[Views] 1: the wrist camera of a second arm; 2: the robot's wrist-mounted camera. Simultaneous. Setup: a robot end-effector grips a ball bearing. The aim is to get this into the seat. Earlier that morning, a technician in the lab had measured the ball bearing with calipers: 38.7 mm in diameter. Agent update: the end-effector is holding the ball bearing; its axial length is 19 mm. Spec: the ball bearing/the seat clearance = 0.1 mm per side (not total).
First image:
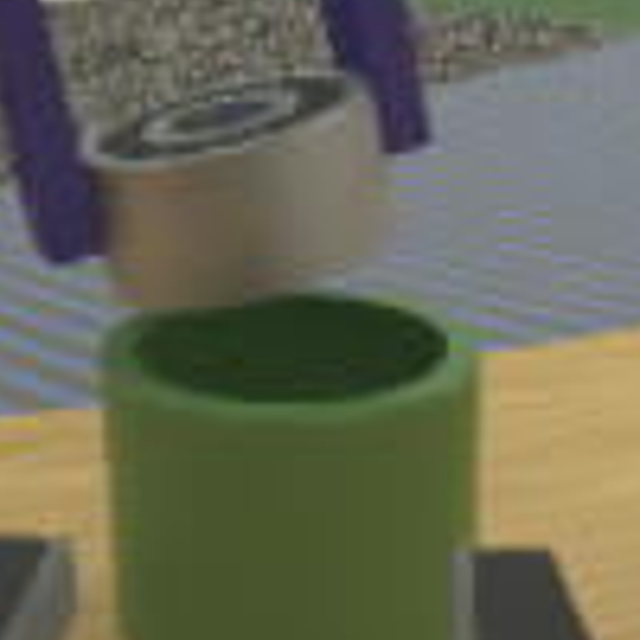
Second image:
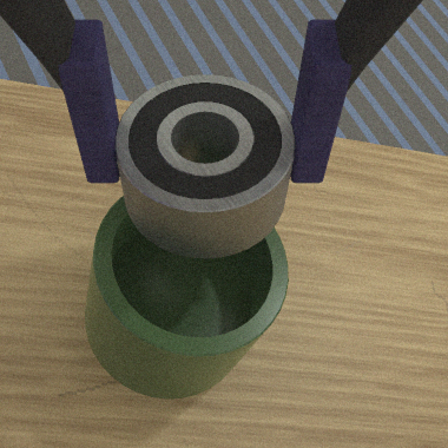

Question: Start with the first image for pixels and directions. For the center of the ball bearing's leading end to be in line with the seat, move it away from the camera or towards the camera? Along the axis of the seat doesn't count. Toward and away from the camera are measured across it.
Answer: towards

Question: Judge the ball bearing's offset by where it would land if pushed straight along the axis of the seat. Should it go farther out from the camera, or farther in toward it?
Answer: Farther in toward the camera, 14 mm.

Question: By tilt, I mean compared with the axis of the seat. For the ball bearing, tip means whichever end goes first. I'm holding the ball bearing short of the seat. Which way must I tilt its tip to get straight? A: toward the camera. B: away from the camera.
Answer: A

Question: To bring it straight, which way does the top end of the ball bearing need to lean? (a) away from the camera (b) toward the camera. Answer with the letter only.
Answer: a

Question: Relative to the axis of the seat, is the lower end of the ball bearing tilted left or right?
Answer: right
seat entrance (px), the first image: [290, 344]
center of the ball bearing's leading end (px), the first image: [254, 250]
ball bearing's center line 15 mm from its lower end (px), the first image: [227, 141]
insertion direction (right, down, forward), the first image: [-0.01, 0.99, 0.15]
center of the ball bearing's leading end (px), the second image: [205, 188]
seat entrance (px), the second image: [194, 258]
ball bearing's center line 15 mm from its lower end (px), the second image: [205, 147]
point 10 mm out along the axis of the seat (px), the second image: [203, 238]
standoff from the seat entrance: 8 mm
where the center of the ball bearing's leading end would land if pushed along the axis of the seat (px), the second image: [198, 205]
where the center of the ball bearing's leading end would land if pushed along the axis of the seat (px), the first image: [255, 307]
